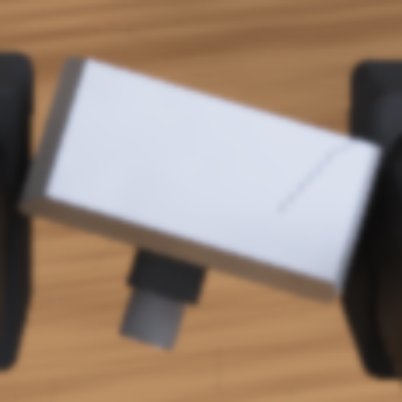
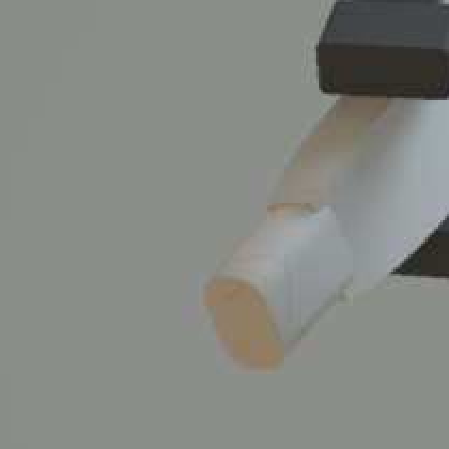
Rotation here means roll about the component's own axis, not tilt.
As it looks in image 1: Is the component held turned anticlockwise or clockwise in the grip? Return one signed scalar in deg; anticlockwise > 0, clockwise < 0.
-16

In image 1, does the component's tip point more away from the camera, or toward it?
away

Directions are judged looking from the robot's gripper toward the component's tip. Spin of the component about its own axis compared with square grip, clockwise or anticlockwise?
clockwise

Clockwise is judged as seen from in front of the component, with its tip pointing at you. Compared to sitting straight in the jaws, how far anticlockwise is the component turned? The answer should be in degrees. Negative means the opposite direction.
16

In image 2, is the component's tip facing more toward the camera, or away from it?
toward

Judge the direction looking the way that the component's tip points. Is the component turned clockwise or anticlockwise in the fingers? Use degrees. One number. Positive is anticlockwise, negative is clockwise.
-16
